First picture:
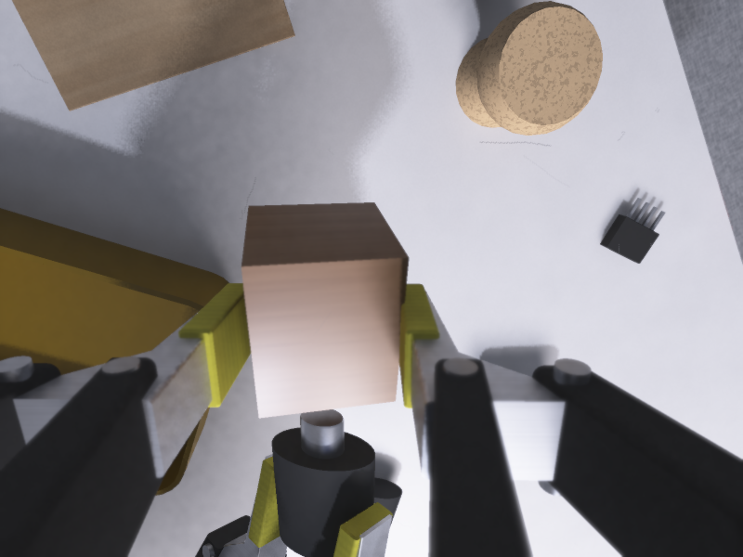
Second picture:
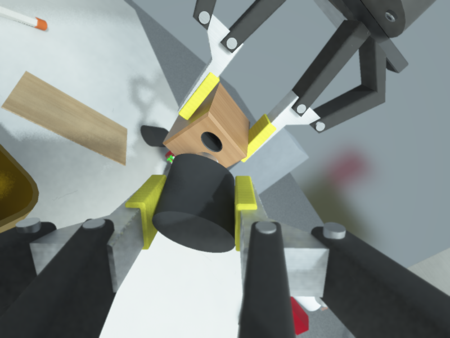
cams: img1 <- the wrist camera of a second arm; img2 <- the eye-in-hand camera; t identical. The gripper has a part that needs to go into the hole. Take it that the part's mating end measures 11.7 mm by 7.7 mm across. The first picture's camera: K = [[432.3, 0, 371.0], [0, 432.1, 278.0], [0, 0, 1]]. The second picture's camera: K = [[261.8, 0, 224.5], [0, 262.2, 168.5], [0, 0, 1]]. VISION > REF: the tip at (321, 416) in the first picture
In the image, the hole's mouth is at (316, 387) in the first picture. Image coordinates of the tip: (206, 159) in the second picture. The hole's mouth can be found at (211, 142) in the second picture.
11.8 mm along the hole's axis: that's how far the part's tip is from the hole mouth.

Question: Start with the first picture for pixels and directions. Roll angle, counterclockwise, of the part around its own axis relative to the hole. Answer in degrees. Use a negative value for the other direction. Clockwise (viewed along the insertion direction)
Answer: +24

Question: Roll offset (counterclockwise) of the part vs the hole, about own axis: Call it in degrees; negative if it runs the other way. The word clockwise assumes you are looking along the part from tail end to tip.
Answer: +24

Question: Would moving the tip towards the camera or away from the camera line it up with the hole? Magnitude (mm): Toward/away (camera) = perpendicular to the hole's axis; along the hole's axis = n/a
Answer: Towards, 2 mm

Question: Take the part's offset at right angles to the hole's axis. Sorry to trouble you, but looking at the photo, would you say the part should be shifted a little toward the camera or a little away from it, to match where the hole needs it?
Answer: toward

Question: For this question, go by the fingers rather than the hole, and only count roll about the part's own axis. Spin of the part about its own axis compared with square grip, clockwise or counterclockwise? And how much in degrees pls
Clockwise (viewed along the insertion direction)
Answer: Clockwise, 28°

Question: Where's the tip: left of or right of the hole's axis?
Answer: Right

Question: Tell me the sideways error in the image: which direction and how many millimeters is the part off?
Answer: Right, 1 mm

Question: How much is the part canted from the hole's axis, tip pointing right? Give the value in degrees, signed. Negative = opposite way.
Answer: -1

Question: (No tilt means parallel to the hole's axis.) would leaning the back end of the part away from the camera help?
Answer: yes

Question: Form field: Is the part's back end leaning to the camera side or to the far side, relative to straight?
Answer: The back end leans 7° to the camera side.
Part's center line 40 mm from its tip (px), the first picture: (325, 526)
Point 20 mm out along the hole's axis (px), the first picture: (317, 444)
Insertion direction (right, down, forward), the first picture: [0.04, -0.87, -0.48]
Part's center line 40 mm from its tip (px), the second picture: (196, 223)
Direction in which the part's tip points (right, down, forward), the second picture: [0.03, -0.56, 0.83]
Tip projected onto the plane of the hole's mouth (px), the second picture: (210, 145)
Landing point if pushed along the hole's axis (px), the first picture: (321, 381)
